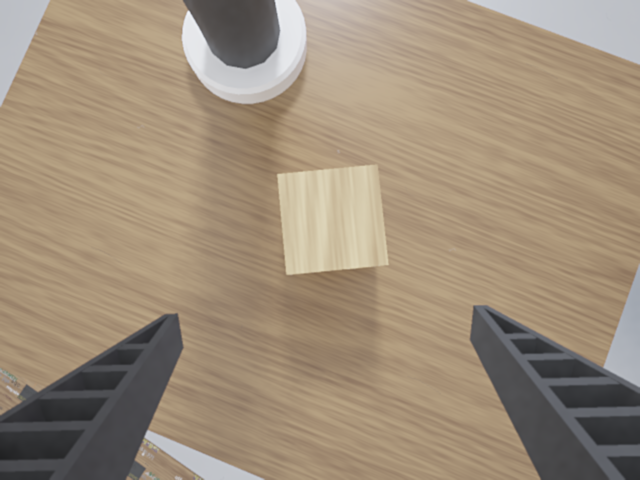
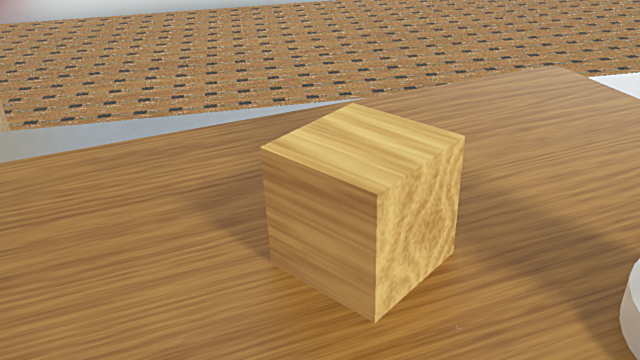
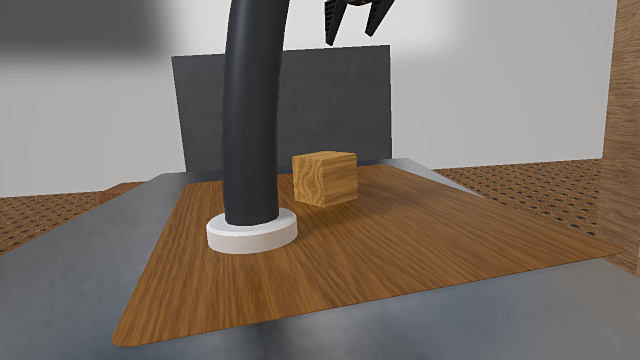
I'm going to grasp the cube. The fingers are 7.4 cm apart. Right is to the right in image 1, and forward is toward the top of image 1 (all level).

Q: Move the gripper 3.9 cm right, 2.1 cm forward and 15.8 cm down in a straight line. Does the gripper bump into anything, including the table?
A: Yes
